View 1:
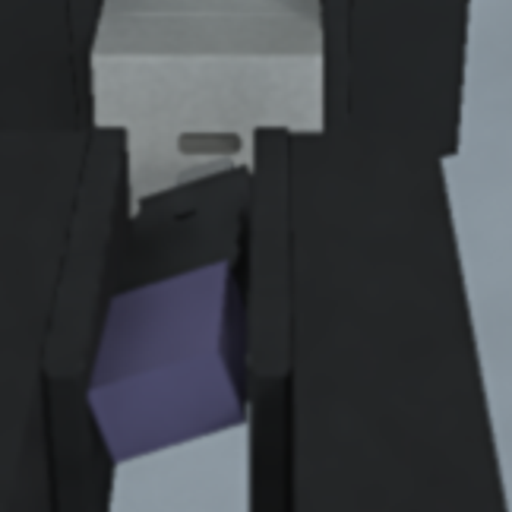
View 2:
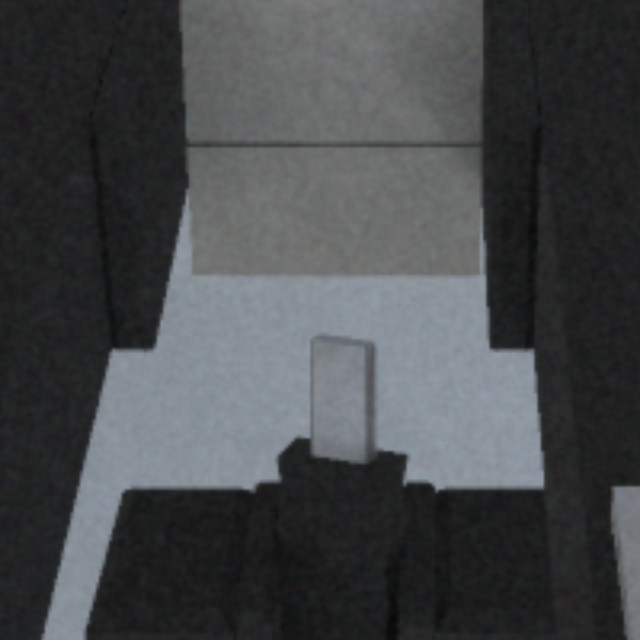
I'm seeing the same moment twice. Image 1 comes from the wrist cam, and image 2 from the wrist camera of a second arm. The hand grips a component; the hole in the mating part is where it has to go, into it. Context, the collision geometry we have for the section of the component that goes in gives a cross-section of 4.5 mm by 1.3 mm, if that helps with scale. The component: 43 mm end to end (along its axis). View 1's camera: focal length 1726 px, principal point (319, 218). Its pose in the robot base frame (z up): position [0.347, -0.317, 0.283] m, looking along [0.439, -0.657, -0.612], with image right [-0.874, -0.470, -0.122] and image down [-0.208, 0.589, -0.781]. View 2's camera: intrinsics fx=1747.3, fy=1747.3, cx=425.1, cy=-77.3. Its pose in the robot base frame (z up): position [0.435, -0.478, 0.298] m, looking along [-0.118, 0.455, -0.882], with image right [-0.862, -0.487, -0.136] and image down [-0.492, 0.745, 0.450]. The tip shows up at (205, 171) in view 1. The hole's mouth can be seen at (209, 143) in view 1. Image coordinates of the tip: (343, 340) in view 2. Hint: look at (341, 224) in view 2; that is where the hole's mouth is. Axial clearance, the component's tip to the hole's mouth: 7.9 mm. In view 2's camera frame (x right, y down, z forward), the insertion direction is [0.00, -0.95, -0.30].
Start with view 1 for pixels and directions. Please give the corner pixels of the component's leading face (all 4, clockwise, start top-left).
(174, 172), (230, 153), (236, 170), (181, 188)

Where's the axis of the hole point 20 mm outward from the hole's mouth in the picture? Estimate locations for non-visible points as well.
(199, 270)

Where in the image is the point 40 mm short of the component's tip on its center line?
(169, 385)

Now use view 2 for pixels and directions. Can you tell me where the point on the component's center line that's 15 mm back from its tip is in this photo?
(342, 552)

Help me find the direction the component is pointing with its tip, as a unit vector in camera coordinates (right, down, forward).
[0.01, -0.99, -0.13]

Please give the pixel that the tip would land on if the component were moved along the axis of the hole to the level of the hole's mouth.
(341, 235)

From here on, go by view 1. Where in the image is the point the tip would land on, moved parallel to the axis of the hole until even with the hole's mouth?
(209, 126)

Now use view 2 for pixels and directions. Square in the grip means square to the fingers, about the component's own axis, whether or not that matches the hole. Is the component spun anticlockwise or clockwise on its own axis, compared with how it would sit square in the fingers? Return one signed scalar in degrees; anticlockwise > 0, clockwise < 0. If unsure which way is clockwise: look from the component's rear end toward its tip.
19

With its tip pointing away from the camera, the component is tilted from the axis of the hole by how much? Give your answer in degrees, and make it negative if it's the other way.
10

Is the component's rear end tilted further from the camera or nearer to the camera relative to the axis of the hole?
nearer

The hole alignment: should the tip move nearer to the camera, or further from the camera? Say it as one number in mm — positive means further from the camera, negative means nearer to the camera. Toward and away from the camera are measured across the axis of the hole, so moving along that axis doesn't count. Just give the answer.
1.5

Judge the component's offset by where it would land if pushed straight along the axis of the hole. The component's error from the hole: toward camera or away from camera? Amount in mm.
Toward camera, 1.5 mm.

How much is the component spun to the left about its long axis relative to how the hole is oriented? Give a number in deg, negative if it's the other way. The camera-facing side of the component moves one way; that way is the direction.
19

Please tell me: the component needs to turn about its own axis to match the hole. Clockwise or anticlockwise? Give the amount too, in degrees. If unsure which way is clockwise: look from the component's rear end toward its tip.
clockwise, 19°
